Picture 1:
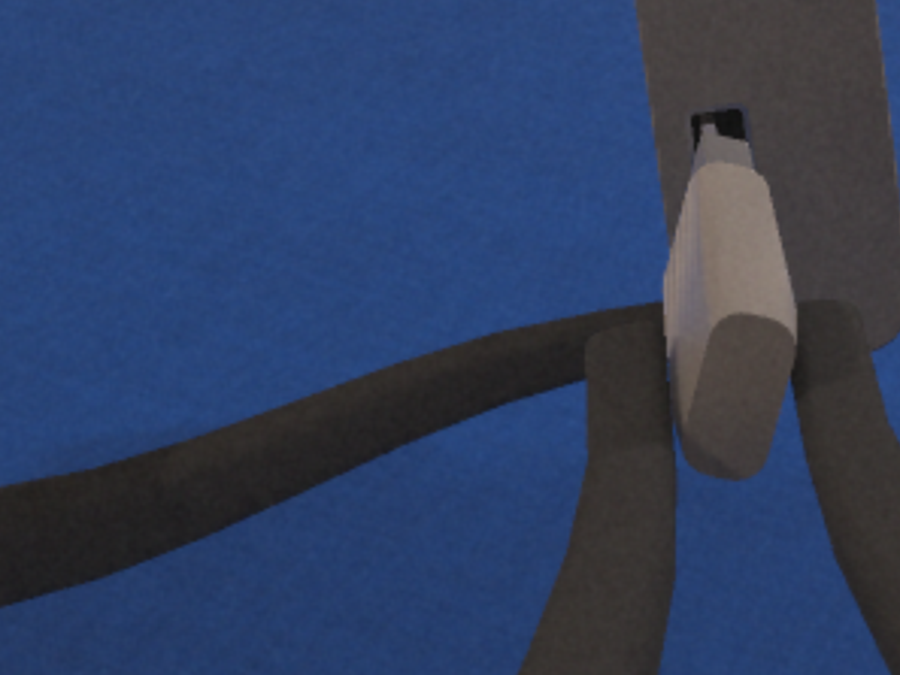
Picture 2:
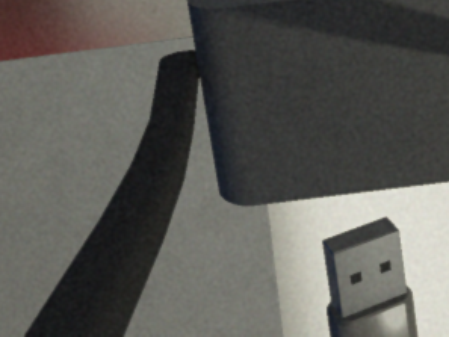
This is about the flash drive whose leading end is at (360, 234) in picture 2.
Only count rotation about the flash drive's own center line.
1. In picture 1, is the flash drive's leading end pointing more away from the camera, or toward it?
Away
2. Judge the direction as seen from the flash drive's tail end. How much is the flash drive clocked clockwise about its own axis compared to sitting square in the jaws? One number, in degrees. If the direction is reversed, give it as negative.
22
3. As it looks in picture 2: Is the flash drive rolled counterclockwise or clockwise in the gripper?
Counterclockwise
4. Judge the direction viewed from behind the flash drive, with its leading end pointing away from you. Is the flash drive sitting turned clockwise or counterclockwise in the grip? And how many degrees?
Clockwise, 22°
